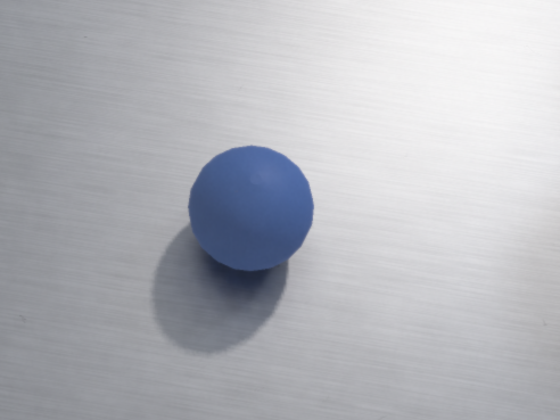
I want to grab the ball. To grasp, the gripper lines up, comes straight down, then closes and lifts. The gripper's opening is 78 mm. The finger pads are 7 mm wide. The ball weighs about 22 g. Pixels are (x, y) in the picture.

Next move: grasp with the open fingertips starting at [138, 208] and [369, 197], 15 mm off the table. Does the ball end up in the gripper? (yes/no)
yes
